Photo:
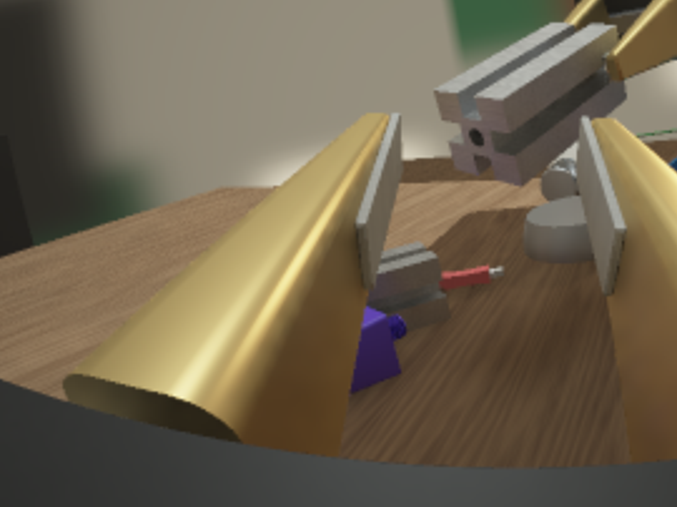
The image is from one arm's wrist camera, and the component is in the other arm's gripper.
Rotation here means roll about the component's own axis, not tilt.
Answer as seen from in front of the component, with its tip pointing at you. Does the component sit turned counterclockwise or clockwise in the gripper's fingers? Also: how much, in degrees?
11° clockwise

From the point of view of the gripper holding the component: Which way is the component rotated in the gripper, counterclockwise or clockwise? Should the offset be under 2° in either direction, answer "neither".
Counterclockwise

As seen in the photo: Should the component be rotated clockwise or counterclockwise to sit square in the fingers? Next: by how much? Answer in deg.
11° counterclockwise

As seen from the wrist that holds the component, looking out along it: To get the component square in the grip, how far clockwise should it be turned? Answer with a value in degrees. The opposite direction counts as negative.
11
